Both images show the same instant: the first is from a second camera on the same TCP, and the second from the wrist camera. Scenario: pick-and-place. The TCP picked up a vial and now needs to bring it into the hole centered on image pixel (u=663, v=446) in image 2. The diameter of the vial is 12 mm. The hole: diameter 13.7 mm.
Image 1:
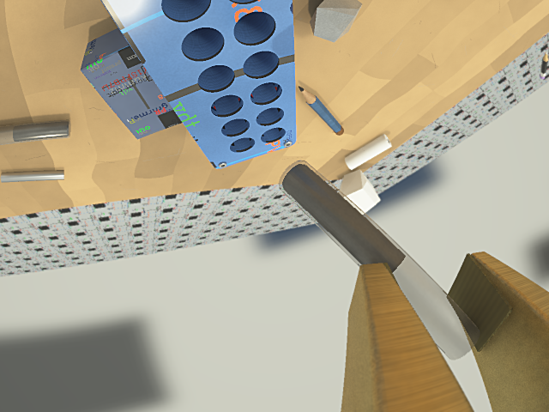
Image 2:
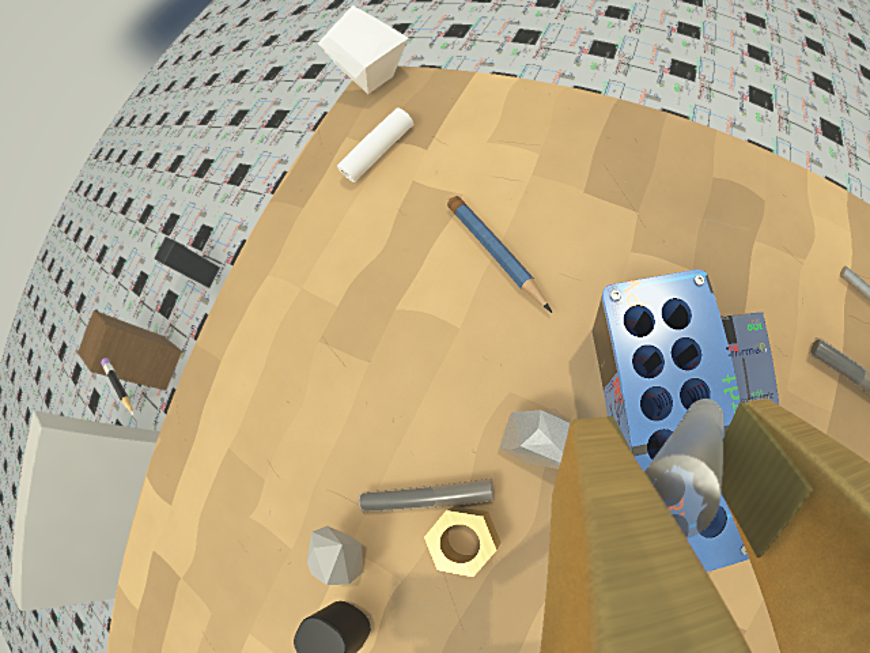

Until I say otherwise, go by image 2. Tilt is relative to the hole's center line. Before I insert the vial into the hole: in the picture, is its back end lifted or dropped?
Dropped
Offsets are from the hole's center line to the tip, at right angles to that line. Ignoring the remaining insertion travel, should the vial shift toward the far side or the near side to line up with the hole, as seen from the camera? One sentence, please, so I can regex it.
It should shift toward the near side.
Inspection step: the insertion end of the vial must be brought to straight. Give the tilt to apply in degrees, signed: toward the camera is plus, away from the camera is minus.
24°
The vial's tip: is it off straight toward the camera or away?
Away, by 24°.
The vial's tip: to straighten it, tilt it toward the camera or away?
Toward, by 24°.
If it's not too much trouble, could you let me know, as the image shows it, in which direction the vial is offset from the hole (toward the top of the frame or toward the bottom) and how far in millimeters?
Toward the top of the frame, 7.4 mm
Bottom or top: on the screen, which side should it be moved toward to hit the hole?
bottom
